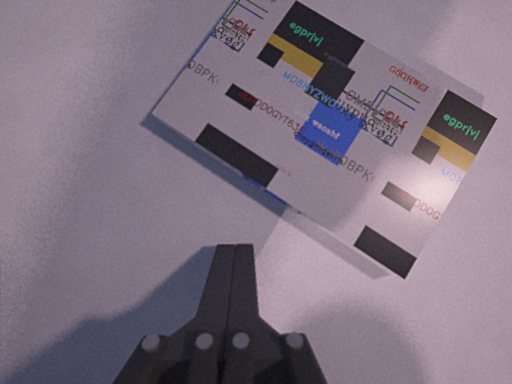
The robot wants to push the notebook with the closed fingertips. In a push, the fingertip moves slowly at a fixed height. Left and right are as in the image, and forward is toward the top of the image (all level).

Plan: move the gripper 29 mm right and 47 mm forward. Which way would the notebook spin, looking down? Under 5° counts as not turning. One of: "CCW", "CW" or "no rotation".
no rotation

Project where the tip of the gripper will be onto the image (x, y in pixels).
[295, 159]

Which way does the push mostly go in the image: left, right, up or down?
up

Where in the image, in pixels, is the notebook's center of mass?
[320, 120]

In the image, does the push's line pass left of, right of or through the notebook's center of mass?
Through it

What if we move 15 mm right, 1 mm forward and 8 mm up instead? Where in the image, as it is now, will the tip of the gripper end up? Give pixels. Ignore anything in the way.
[268, 256]

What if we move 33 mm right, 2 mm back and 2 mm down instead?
[306, 260]
